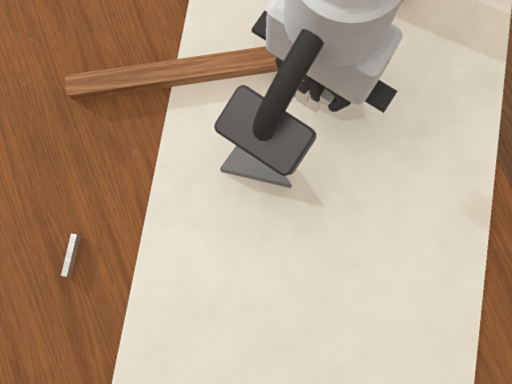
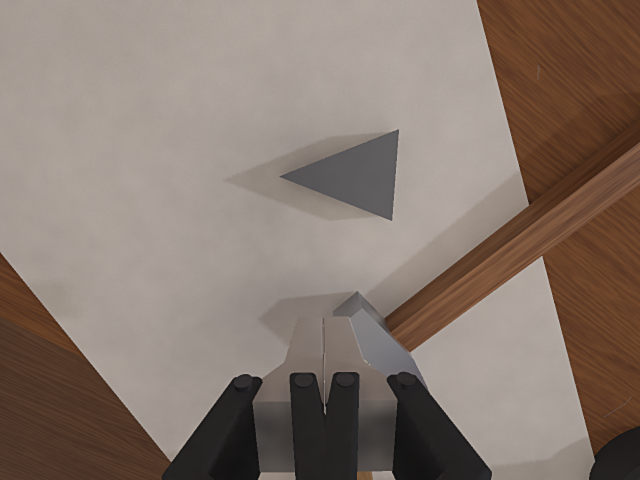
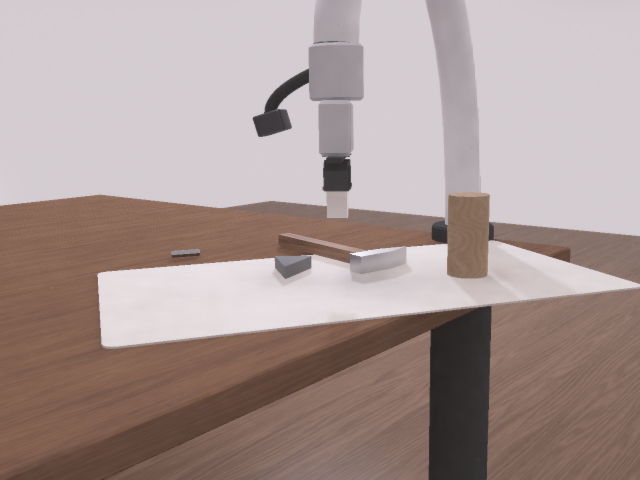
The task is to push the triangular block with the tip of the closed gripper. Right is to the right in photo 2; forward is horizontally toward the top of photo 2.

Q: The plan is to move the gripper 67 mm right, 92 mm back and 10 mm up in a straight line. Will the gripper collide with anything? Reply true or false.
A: false
